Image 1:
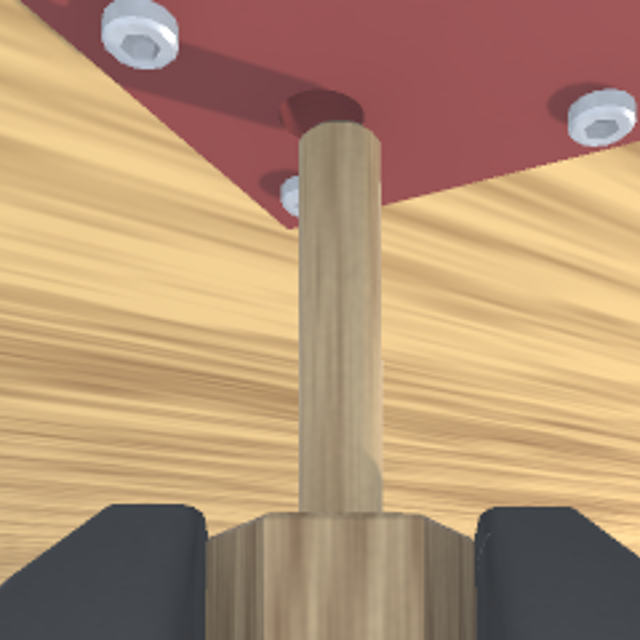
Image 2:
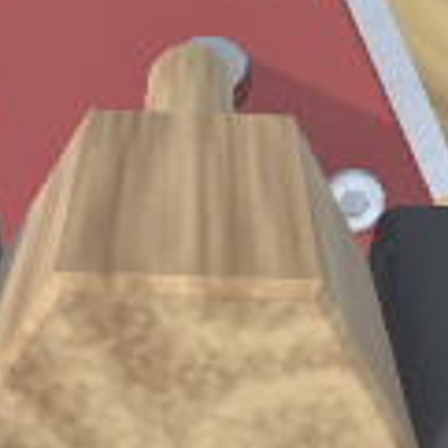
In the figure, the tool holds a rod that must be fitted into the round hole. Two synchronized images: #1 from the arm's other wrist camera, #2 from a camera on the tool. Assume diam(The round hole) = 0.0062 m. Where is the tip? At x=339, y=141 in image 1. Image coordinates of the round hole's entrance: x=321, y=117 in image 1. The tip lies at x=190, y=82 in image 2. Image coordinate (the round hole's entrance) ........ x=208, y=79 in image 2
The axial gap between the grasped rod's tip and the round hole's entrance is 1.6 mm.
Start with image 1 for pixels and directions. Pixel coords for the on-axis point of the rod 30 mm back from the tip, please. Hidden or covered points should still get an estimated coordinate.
x=340, y=551

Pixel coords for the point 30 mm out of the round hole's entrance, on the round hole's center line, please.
x=319, y=530

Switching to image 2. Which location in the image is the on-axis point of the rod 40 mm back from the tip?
x=183, y=375

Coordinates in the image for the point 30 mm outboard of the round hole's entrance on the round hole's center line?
x=216, y=240

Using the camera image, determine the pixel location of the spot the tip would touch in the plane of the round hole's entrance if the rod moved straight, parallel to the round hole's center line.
x=190, y=76

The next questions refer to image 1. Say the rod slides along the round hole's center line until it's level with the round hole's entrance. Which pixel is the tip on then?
x=339, y=118

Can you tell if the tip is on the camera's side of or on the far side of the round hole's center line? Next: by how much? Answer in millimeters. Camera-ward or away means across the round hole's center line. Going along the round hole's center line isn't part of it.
0 mm

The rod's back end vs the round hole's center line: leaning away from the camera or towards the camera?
towards

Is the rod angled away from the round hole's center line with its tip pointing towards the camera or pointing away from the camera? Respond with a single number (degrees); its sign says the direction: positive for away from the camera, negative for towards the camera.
3

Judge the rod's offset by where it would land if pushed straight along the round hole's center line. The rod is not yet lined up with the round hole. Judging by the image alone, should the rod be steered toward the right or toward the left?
Toward the left

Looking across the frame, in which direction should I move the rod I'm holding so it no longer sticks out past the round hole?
To the left.

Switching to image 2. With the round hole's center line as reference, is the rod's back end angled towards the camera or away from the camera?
away

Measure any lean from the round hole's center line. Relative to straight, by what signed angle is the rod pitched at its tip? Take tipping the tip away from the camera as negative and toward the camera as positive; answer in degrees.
+3°
